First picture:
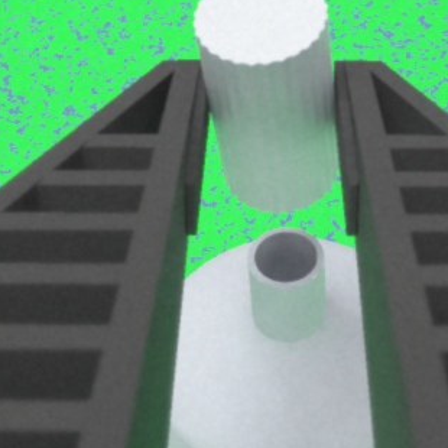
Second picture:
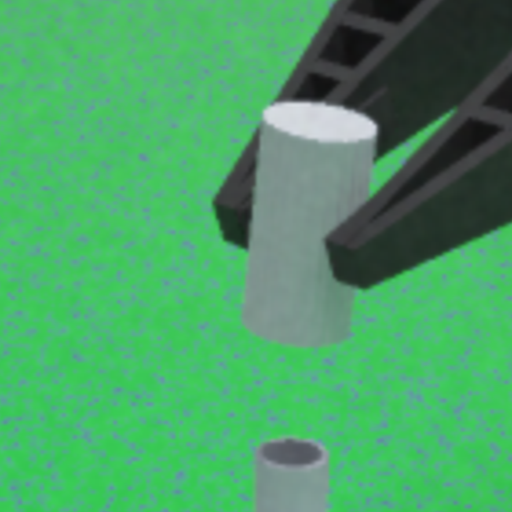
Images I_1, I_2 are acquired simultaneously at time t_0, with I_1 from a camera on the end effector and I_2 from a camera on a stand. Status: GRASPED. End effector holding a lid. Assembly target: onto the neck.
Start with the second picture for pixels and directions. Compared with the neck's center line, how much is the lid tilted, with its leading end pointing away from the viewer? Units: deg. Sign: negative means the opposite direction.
-1
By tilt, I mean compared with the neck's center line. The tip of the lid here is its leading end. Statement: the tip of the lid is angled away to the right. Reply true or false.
false
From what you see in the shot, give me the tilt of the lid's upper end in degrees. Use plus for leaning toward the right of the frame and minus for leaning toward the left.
5°
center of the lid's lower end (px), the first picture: [281, 165]
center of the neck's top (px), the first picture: [285, 256]
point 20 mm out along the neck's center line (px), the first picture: [280, 153]
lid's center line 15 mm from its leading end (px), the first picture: [269, 82]
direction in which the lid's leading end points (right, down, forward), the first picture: [0.10, 0.67, 0.74]
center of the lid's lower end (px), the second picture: [295, 325]
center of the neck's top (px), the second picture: [292, 452]
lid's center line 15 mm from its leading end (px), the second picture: [309, 209]
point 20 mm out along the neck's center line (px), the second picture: [297, 306]
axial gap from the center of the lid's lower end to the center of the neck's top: 18 mm
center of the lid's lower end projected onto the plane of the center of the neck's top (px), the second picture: [291, 453]
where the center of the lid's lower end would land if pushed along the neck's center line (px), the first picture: [285, 255]
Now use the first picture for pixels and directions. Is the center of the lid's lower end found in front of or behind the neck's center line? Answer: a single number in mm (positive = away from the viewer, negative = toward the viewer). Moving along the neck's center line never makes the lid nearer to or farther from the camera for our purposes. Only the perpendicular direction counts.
0
